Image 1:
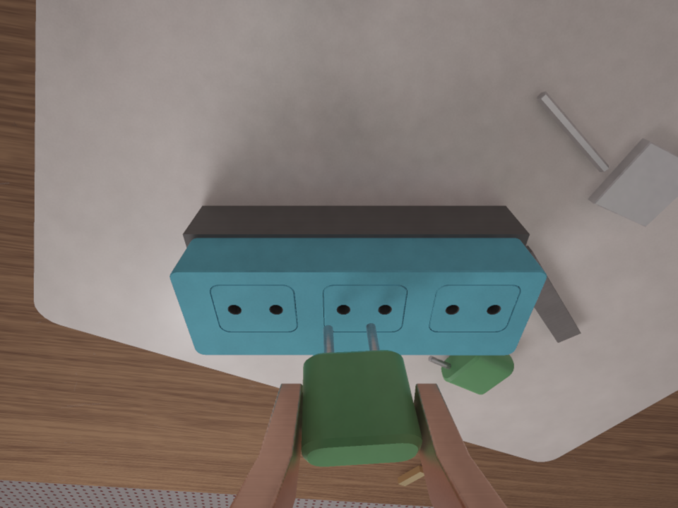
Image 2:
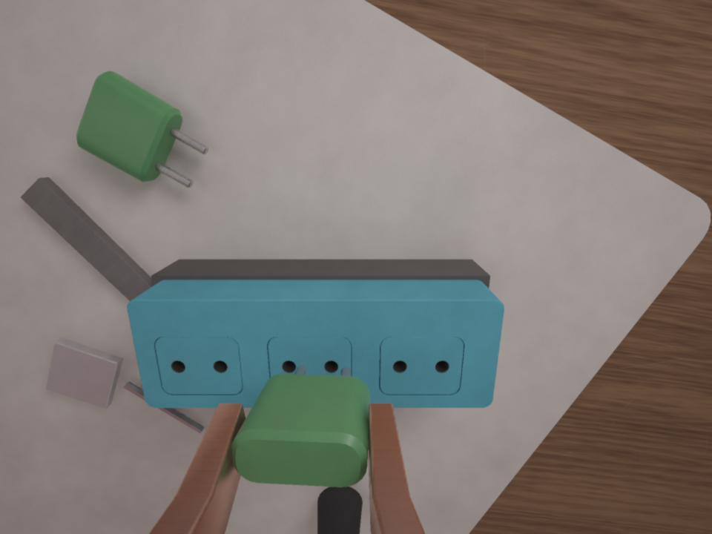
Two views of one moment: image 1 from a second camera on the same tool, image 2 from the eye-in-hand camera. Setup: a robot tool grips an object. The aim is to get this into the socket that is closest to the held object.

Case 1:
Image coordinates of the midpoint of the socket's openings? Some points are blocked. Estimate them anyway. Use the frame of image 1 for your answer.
(364, 309)
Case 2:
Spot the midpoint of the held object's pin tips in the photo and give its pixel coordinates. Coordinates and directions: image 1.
(349, 326)
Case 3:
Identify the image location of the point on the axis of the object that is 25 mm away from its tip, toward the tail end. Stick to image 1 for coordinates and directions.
(354, 376)
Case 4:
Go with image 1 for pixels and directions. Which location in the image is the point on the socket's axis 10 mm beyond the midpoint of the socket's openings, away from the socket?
(365, 325)
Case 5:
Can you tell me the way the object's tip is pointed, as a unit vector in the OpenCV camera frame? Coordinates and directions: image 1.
[-0.06, -0.63, 0.78]
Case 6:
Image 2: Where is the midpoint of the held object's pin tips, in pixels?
(324, 370)
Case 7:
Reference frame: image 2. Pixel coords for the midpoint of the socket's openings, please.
(310, 366)
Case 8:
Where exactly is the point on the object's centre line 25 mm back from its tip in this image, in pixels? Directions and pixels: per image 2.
(314, 404)
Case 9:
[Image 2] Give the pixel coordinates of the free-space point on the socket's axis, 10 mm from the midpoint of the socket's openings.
(307, 379)
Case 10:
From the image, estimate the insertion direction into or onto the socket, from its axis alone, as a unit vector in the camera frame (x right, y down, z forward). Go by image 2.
[0.00, -0.29, 0.96]
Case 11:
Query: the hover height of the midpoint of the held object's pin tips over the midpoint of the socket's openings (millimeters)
7.5 mm
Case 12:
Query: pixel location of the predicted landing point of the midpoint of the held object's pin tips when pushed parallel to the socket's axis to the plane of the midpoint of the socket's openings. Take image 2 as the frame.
(325, 360)
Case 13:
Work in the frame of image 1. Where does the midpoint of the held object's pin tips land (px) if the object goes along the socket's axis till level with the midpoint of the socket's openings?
(348, 314)
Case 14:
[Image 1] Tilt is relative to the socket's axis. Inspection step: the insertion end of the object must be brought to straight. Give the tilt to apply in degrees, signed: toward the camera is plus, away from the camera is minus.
-4.0°
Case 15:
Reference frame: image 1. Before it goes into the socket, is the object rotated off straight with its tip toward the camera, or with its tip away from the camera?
It's rotated with its tip toward the camera.
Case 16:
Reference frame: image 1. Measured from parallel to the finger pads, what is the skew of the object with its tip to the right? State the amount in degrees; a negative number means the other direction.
-3.4
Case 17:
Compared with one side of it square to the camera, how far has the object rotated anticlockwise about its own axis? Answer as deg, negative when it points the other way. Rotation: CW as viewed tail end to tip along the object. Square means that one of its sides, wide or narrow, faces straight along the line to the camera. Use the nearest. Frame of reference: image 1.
-5.0
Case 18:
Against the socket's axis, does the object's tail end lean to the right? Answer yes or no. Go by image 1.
Yes
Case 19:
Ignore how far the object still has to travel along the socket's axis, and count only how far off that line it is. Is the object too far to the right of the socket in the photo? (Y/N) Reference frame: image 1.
N
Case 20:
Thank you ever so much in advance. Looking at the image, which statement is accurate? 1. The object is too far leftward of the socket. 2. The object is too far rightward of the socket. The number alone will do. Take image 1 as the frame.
1
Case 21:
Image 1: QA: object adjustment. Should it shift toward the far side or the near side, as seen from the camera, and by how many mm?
Near side, 2.5 mm
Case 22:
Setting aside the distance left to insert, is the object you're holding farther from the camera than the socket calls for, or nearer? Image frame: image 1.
Farther
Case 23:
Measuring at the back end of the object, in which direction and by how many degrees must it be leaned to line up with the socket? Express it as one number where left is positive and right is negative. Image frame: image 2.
-4.0°
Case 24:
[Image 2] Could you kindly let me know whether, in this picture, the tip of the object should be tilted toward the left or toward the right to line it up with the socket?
The tip should be tilted toward the left.
